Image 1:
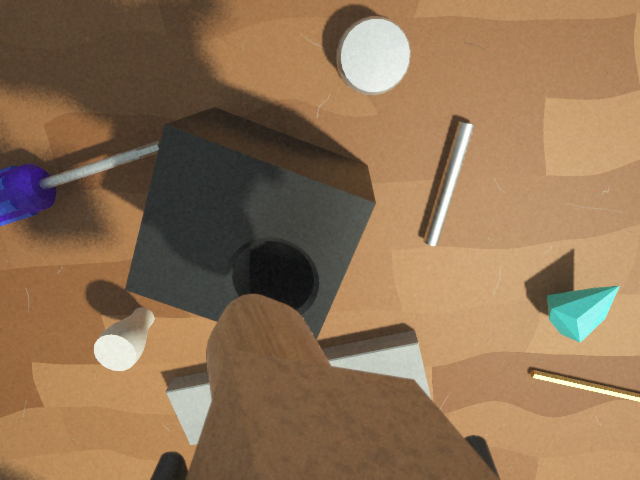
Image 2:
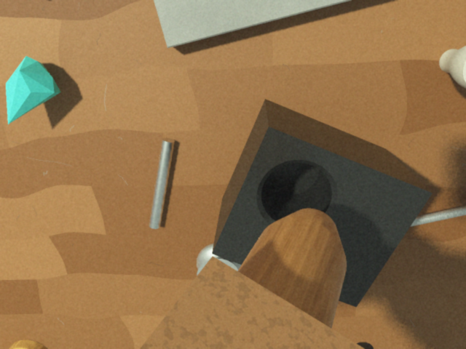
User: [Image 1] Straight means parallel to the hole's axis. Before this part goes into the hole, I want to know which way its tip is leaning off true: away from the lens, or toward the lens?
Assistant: Away from the lens

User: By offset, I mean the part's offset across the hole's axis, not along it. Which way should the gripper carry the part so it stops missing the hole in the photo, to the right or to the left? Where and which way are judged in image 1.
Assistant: It should carry it to the right.

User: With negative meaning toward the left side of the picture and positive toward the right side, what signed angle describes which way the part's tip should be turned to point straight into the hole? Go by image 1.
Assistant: +18°

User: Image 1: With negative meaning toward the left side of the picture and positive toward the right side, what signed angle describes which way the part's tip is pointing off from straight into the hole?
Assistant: -18°

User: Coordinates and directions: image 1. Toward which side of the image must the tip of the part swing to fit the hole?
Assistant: Right
